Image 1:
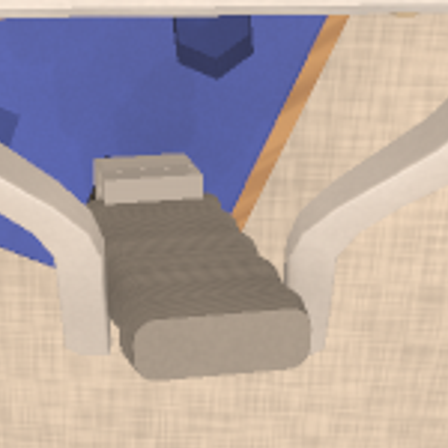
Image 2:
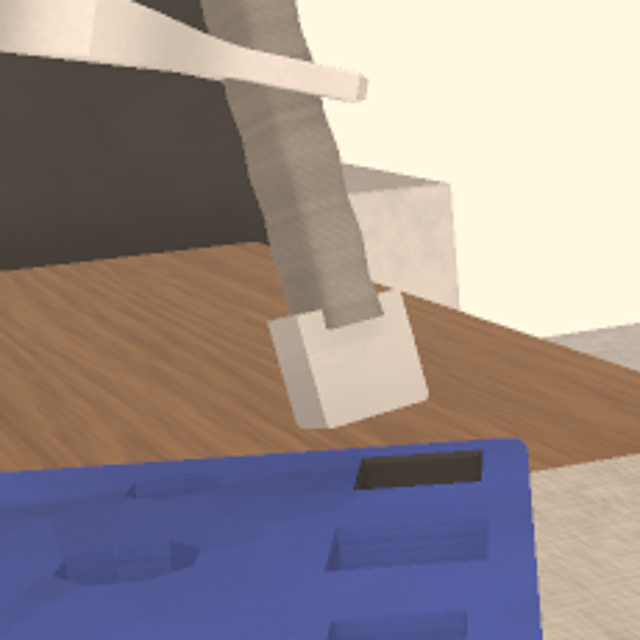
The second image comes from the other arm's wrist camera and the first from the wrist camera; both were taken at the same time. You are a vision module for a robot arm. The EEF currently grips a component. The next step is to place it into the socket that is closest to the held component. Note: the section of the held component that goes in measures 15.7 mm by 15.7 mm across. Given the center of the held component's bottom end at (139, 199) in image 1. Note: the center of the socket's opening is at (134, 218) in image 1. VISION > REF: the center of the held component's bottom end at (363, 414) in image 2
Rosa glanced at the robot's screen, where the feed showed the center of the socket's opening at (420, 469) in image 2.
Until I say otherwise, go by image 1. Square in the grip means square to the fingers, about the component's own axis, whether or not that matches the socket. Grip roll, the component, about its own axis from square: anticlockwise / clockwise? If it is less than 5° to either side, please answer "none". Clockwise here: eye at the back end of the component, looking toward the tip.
none
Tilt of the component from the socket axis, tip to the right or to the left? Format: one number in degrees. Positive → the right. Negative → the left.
-10.1
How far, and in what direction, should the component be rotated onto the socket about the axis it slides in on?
23.3 degrees clockwise
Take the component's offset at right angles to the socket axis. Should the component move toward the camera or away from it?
away
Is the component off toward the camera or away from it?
toward
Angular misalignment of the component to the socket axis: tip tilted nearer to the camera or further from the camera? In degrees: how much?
8.9° further
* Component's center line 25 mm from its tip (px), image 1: (163, 241)
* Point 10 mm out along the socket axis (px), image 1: (131, 240)
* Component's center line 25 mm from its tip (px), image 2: (316, 248)
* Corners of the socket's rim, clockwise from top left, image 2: (366, 458), (476, 451), (476, 480), (359, 488)
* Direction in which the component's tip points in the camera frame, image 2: [0.25, 0.96, 0.12]
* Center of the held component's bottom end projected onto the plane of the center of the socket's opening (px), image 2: (368, 475)
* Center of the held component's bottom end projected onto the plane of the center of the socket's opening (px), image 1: (142, 180)
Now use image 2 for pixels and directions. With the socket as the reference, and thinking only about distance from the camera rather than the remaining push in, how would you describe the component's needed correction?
Further from the camera
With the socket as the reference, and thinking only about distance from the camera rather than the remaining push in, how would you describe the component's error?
Closer to the camera than the target
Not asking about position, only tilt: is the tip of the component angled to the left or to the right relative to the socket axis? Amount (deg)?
10.6° right
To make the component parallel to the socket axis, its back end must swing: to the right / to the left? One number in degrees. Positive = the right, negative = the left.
+10.6
